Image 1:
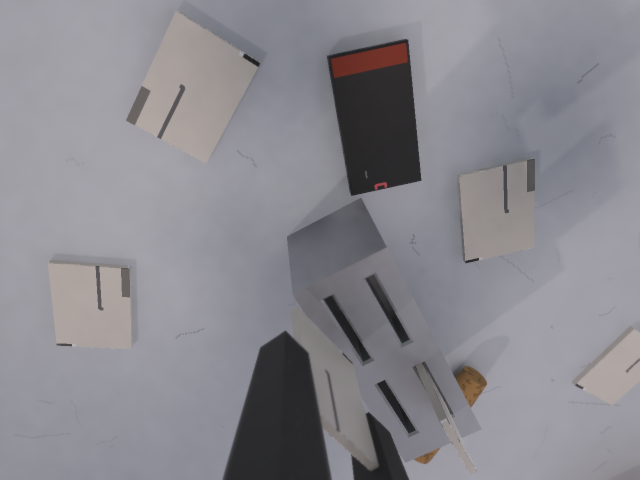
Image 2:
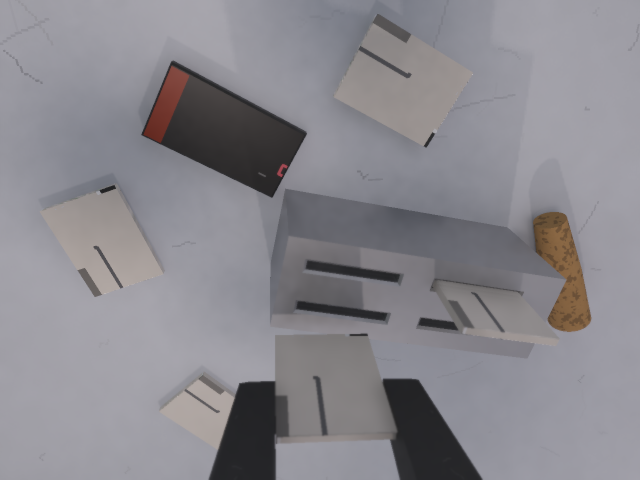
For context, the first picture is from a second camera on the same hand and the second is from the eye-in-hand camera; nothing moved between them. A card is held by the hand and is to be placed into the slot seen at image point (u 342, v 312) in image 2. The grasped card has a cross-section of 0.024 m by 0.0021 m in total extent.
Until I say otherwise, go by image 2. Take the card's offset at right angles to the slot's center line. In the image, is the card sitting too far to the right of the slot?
No

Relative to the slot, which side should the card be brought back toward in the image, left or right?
Right

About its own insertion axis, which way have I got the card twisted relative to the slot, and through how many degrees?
Counterclockwise, through 9 degrees.

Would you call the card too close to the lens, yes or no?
No
